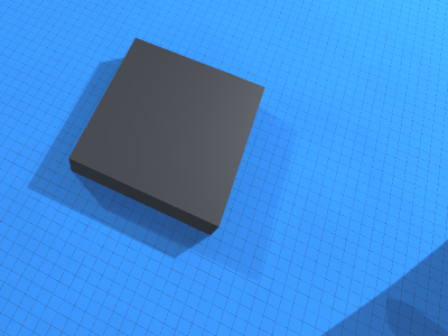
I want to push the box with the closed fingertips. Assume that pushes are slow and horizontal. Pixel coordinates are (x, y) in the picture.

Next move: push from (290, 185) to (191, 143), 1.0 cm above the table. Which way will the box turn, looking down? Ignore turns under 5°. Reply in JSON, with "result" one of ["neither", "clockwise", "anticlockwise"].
{"result": "neither"}
